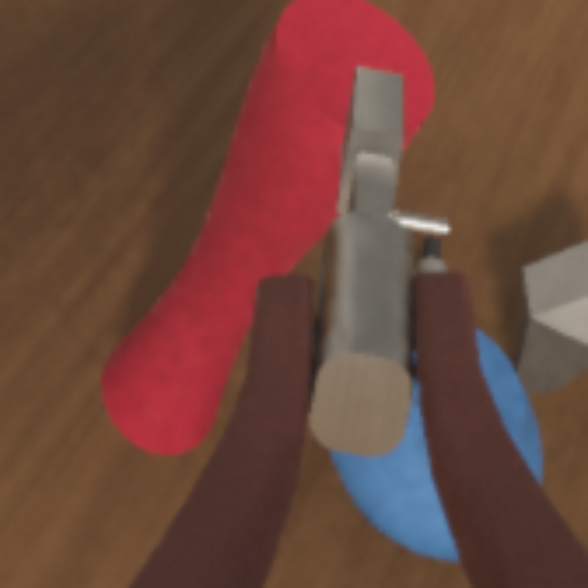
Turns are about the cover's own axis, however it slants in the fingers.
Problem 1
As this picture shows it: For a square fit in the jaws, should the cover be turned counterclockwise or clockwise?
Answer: Counterclockwise

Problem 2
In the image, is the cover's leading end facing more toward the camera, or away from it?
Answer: Away

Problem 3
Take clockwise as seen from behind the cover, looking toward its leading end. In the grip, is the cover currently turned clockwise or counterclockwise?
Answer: Clockwise
